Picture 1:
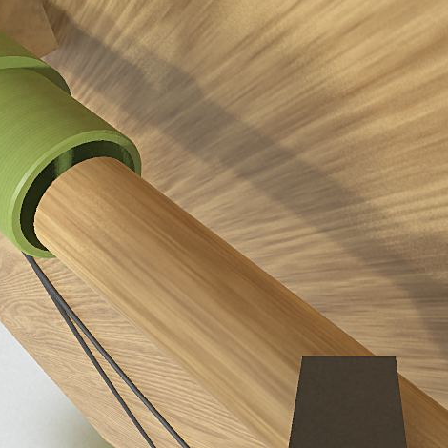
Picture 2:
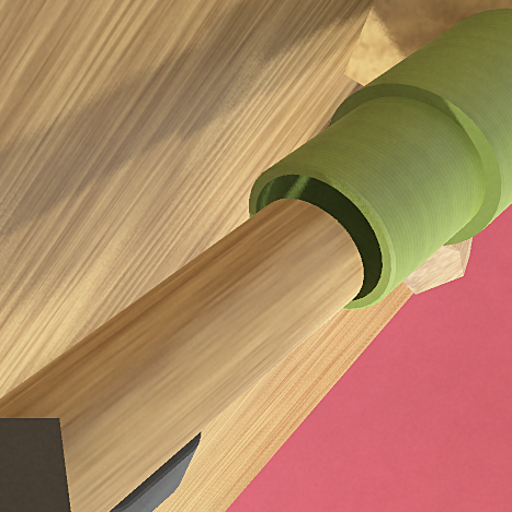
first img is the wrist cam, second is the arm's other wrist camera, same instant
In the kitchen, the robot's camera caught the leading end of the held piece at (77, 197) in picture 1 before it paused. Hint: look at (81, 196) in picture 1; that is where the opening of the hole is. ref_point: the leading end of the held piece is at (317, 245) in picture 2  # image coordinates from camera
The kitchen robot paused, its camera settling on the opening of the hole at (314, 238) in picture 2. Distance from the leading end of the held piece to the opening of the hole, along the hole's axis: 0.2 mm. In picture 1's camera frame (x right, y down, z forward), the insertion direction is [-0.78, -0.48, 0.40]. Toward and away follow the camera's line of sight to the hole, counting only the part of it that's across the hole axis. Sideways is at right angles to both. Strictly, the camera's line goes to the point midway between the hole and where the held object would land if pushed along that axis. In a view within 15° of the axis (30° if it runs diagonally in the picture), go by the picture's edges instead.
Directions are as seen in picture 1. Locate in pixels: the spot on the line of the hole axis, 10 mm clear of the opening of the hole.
(122, 230)
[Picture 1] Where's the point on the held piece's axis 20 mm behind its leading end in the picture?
(163, 268)
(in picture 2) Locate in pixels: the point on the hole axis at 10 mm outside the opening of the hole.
(267, 275)
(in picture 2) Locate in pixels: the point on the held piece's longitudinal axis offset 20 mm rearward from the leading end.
(219, 322)
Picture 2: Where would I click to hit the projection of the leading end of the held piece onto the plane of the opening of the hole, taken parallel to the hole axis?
(317, 244)
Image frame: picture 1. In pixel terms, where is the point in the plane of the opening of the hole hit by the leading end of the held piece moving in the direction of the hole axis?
(76, 197)
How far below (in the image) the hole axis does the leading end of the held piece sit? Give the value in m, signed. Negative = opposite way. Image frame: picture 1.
+0.0005
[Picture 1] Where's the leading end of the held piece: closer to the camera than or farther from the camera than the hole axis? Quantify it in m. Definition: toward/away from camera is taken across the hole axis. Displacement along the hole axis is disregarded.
0.0007 m closer
